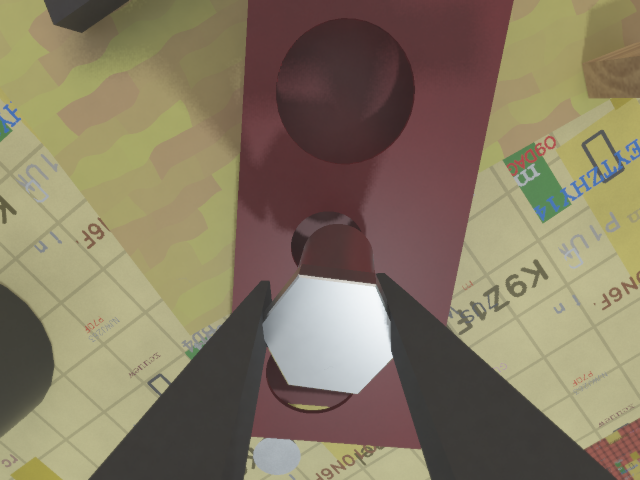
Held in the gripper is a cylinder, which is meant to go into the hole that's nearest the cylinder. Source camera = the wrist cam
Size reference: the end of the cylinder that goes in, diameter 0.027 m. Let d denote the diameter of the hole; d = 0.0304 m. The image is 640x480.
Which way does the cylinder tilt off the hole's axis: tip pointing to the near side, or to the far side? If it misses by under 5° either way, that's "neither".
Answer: neither
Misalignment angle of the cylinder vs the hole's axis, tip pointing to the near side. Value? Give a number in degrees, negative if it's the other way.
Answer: +2.6
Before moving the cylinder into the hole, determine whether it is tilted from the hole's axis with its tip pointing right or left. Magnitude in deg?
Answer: 5.8° right
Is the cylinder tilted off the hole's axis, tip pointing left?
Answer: no
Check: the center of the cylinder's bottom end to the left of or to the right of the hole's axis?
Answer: right
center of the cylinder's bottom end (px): [337, 257]
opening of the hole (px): [327, 247]
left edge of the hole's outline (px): [291, 252]
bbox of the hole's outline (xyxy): [290, 211, 364, 281]
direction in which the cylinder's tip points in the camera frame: [0.08, -0.35, 0.93]
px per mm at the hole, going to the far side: 2.3
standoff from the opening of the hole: 13.4 mm
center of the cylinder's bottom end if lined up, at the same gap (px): [329, 258]
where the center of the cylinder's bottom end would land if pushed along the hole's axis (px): [336, 246]
